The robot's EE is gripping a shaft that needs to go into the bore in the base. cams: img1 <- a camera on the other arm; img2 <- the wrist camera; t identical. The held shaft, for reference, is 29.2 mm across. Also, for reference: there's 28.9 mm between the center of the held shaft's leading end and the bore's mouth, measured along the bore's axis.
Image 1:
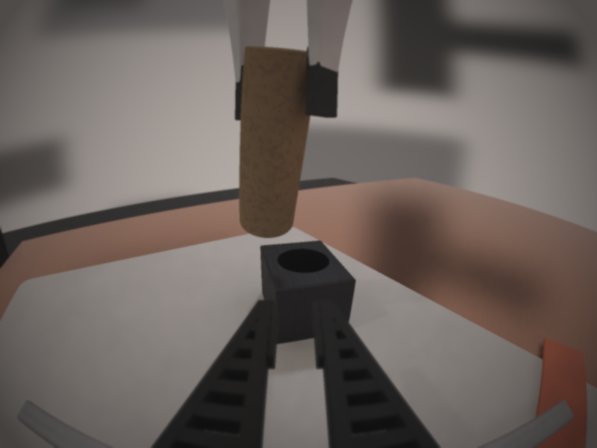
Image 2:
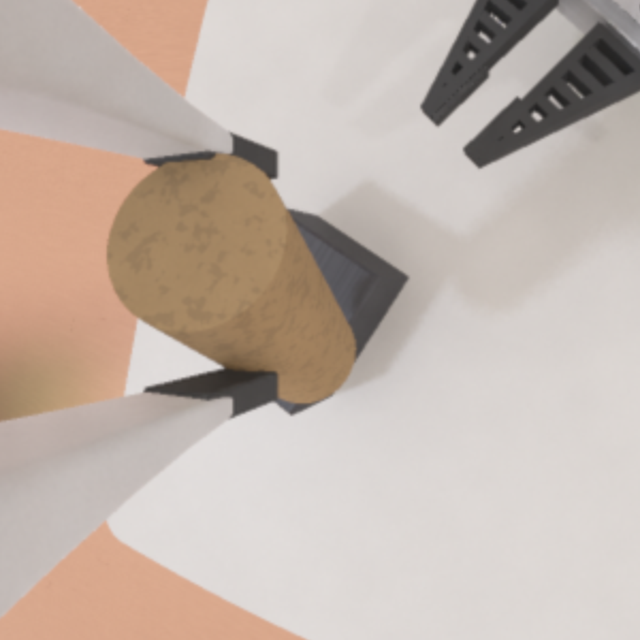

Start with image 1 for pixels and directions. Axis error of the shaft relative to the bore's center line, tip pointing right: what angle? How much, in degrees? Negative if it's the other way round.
-5
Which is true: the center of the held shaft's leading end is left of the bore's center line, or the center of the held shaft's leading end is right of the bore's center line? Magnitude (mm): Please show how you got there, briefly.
Tip at (266, 219), bore at (303, 259)
Gap along the axis ≈ 28.9 mm
Pushed straight in, it lands at (267, 266)
Its miss has a component of 35.9 px left
Scale that way ≈ 1.68 px/mm
Offset = 35.9 / 1.68 = 21.4 mm
Final answer: Left, 21.4 mm
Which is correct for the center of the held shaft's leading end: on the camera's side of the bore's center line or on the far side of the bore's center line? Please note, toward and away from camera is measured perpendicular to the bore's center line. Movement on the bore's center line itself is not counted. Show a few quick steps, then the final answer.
Image 1: tip at (266, 219), bore at (303, 259)
Image 2: tip at (303, 351), bore at (279, 311)
Let g be the gap along the axis, d the offset away from image 1's camera, and s the offset to the right in image 1
s ≈ -21.4 mm
In image 1 it looks 20.8 mm out along the axis: 0.89 g + 0.46 d + 0.03 s = 20.8
In image 2 it looks 12.0 mm across the axis (down is positive): 0.59 d - 0.81 s = 12.0
Solving: g = 28.8 mm, d = -9.0 mm
Final answer: Camera's side
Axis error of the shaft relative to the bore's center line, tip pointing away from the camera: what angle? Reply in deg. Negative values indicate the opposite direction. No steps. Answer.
21
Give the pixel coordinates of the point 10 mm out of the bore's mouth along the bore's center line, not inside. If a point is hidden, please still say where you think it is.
(304, 244)
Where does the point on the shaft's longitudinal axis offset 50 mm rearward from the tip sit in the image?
(273, 130)
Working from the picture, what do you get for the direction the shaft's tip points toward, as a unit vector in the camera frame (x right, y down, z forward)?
[-0.13, 0.75, 0.65]
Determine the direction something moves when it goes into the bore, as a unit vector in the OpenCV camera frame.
[-0.02, 0.94, 0.34]
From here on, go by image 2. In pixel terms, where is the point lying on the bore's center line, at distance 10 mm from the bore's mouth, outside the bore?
(266, 312)
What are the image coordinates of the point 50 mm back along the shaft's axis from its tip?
(255, 302)
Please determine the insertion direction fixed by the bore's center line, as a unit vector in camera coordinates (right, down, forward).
[0.47, 0.00, 0.88]
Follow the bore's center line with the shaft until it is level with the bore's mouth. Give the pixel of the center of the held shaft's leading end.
(339, 341)
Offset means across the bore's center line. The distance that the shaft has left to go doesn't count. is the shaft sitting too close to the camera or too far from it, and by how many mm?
too close to the camera, 19.0 mm
